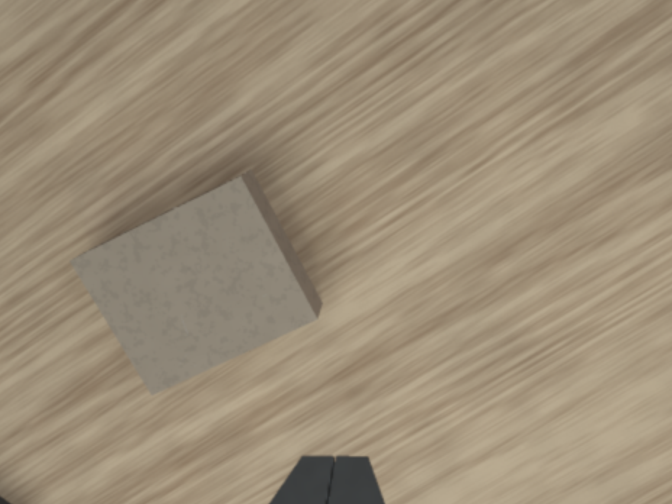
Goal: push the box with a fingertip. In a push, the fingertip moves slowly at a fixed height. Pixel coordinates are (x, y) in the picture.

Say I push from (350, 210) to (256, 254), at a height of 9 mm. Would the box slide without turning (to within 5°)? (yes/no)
yes
